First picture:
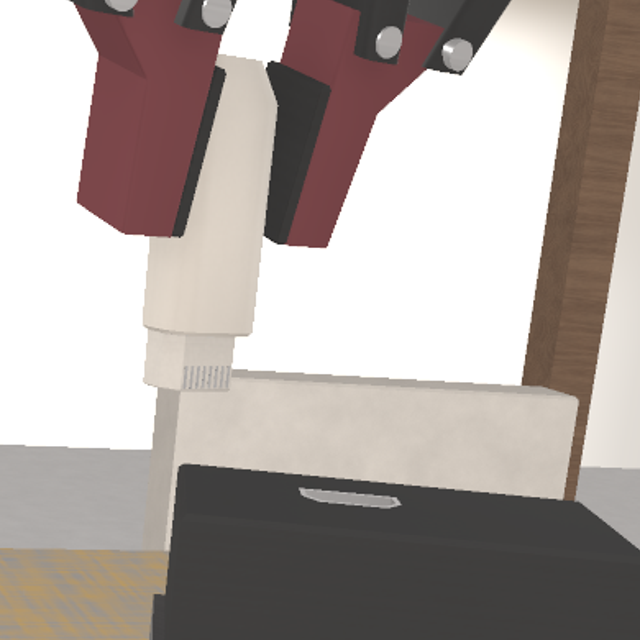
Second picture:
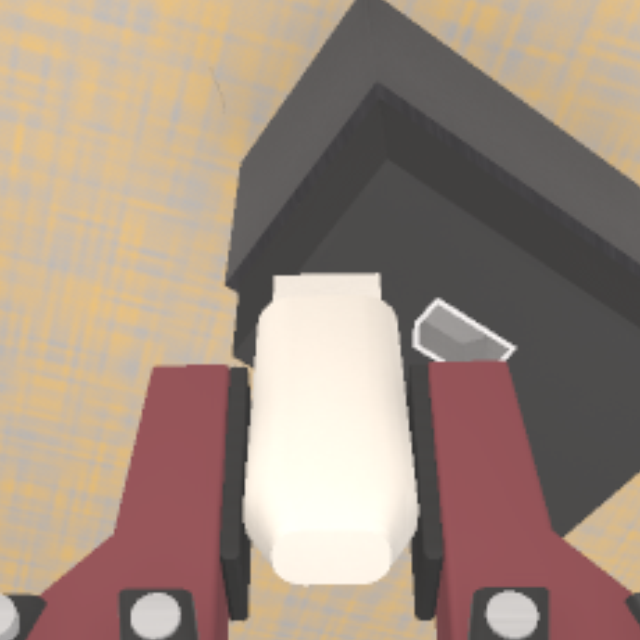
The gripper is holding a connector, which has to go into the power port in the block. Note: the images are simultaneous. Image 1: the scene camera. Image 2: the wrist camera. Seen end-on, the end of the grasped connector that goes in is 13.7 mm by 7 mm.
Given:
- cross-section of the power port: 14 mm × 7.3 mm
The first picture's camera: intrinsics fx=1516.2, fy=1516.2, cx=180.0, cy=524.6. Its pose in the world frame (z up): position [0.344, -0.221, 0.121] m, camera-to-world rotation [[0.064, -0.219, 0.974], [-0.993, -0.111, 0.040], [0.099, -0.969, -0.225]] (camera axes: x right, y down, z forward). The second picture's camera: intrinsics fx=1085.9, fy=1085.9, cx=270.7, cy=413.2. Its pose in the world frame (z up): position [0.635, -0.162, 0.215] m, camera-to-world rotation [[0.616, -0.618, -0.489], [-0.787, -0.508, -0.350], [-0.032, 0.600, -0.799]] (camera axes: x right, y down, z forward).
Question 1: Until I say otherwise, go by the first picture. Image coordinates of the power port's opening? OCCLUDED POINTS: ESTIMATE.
x=350, y=498
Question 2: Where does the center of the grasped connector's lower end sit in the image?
x=191, y=387
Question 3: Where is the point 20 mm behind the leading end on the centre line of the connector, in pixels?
x=204, y=257
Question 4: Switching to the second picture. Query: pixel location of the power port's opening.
x=458, y=343
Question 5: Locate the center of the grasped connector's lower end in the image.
x=326, y=296
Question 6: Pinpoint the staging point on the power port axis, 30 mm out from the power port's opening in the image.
x=482, y=469
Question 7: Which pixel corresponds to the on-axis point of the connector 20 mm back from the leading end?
x=328, y=382
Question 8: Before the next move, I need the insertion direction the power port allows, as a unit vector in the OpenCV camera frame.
[0.03, -0.60, 0.80]
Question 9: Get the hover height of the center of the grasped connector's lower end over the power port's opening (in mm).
14.6 mm
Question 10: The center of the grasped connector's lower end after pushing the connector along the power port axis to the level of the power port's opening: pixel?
x=326, y=244
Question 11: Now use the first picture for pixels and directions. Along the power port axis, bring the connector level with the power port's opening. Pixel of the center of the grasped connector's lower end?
x=182, y=479
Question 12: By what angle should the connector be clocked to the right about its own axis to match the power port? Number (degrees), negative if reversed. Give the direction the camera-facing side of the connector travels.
-36
